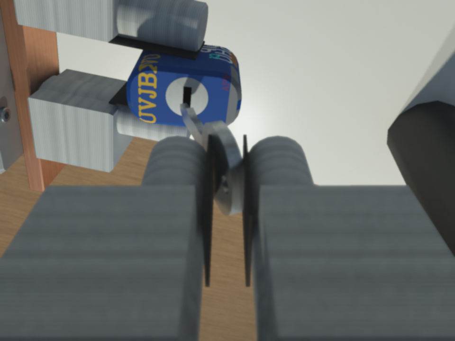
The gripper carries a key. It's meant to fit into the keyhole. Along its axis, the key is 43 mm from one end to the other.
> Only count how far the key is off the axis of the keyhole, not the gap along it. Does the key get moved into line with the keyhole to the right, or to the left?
right

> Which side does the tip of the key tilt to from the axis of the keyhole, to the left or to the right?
Left

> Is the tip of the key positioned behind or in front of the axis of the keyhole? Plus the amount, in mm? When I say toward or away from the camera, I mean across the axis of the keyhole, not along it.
Behind, 1.7 mm

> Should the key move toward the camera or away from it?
toward

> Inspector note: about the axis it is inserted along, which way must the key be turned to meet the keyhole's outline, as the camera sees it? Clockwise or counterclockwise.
clockwise

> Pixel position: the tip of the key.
x=183, y=106

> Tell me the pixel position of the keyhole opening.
x=187, y=97

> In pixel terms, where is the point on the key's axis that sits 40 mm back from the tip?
x=234, y=187

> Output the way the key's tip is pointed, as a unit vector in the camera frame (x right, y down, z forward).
[-0.35, -0.55, 0.76]

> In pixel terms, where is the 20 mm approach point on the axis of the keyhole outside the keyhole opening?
x=181, y=131

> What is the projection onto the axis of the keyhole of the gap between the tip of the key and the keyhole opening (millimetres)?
2.7 mm

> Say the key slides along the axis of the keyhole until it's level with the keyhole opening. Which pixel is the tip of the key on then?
x=183, y=102

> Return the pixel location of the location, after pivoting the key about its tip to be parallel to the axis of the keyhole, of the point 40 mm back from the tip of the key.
x=167, y=192
